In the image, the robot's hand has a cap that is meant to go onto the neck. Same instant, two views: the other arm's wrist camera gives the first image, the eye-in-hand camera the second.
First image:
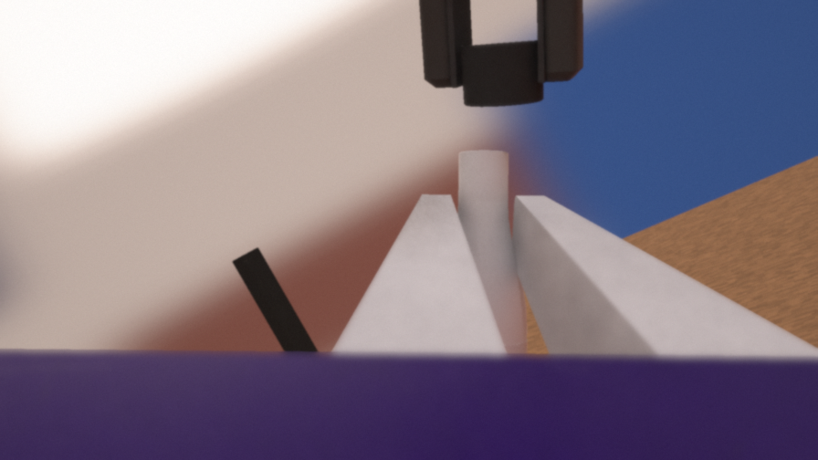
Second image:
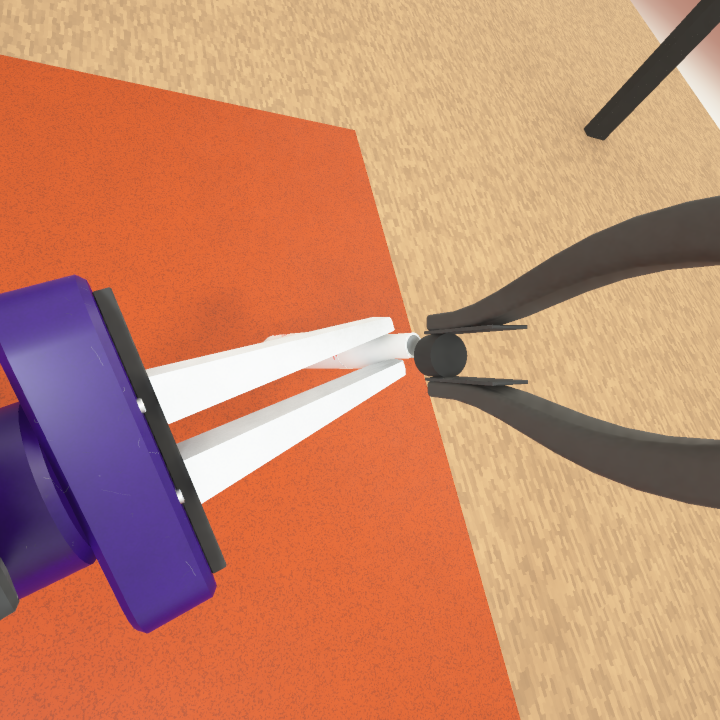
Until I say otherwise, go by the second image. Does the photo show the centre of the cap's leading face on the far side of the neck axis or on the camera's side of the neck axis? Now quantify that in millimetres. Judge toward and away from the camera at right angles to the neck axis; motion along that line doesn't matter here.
camera's side, 1.5 mm
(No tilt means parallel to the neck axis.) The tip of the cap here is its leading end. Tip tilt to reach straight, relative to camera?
16° toward the camera.
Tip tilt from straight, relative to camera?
16° away from the camera.
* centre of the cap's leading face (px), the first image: [503, 102]
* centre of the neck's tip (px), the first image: [483, 153]
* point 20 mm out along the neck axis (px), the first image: [484, 60]
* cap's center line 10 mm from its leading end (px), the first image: [501, 53]
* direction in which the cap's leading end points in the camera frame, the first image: [0.08, 0.96, 0.28]
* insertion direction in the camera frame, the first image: [-0.01, 1.00, 0.02]
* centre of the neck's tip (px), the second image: [414, 345]
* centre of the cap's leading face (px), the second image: [431, 355]
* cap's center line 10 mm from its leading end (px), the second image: [445, 355]
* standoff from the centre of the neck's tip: 10.4 mm
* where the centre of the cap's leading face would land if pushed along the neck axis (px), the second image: [411, 356]
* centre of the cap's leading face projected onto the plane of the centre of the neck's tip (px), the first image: [502, 151]
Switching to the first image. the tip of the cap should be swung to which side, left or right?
left
